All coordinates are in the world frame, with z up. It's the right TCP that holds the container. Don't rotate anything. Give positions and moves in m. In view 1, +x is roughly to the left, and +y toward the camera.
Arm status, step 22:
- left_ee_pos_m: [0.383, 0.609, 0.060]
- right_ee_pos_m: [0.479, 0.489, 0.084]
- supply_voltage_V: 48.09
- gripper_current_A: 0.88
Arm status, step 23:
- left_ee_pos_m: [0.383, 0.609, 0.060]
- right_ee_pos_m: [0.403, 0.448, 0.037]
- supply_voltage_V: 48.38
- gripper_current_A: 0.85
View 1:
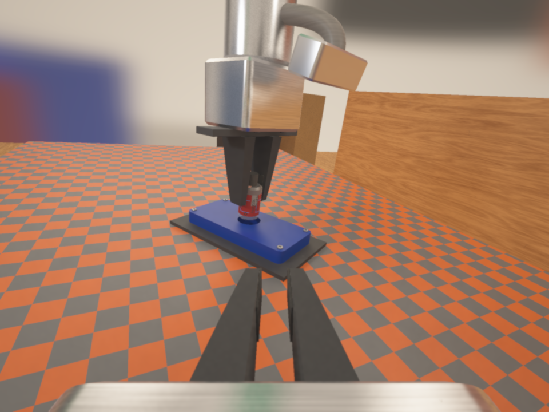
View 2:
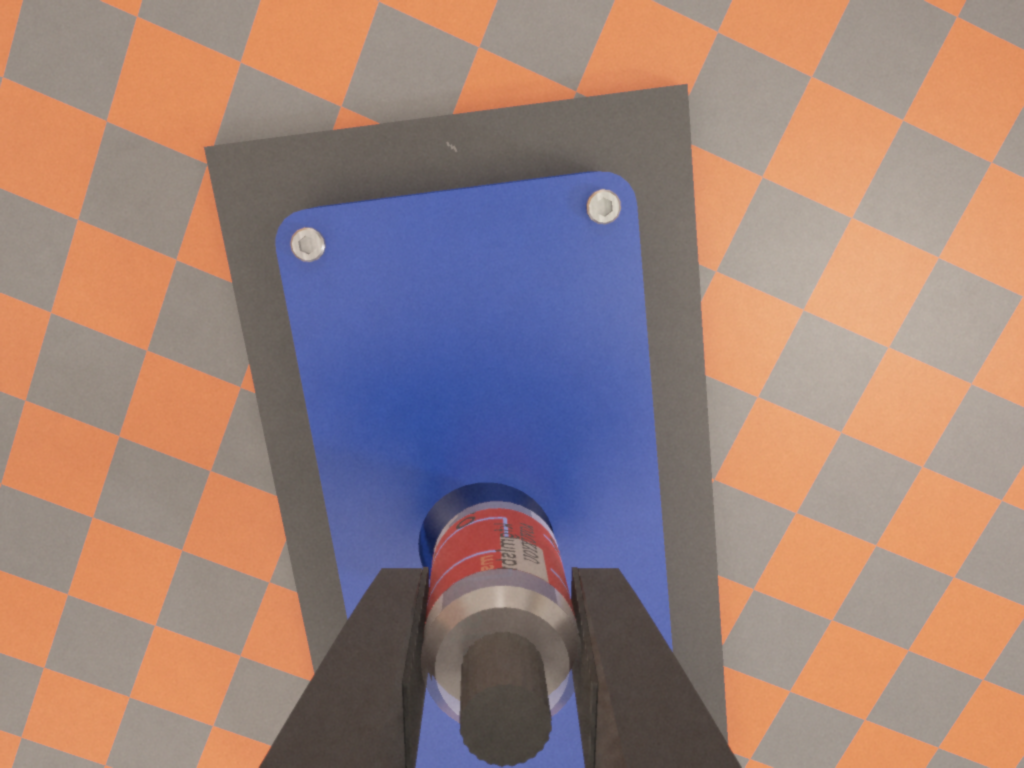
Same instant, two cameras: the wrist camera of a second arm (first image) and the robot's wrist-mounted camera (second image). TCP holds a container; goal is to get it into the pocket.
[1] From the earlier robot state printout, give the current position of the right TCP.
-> [0.403, 0.448, 0.037]
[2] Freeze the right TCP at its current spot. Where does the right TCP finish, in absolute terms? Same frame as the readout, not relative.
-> [0.403, 0.448, 0.037]
